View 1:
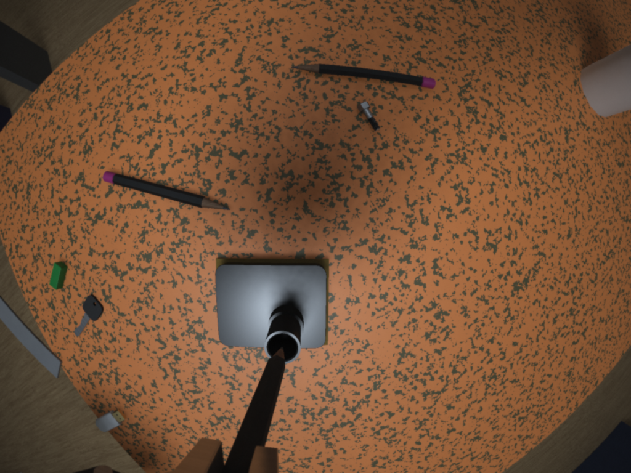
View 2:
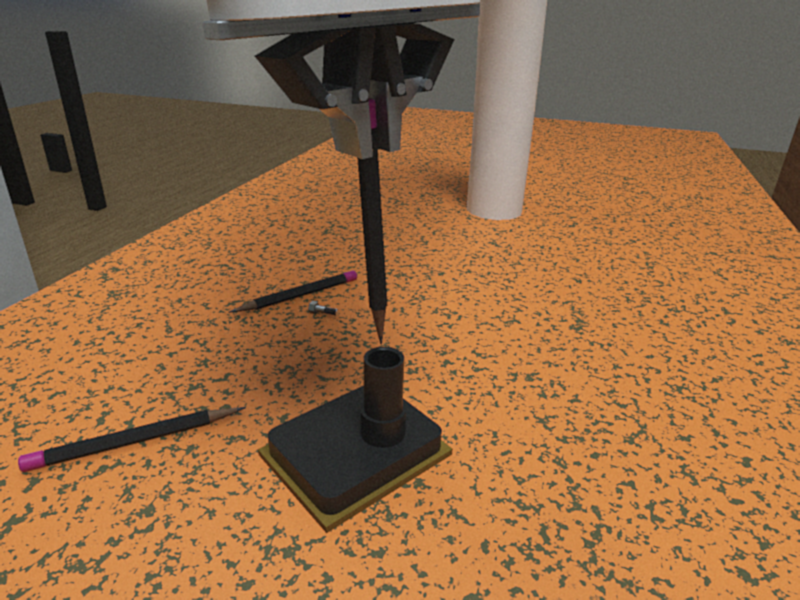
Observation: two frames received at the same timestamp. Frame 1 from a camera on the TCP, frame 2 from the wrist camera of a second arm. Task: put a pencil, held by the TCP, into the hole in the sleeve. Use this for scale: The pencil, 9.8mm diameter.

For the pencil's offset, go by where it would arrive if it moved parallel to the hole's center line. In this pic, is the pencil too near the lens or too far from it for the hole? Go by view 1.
Too near
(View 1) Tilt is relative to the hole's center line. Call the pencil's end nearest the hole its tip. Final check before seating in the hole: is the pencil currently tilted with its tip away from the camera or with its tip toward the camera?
It is tilted with its tip 2° away from the camera.
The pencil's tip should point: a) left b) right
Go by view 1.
a
